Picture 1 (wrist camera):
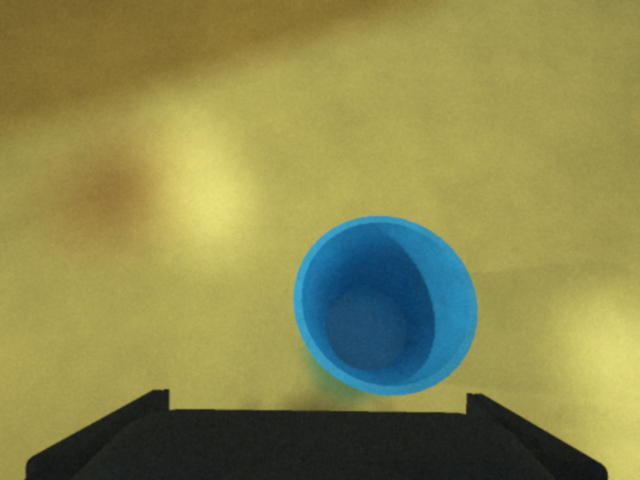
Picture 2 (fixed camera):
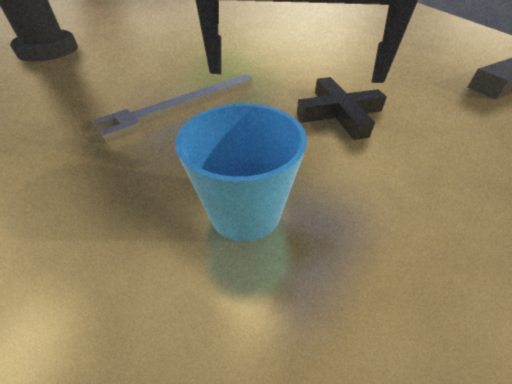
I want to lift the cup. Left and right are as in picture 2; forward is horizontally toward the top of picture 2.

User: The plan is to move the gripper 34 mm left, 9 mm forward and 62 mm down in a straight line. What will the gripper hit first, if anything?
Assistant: Nothing
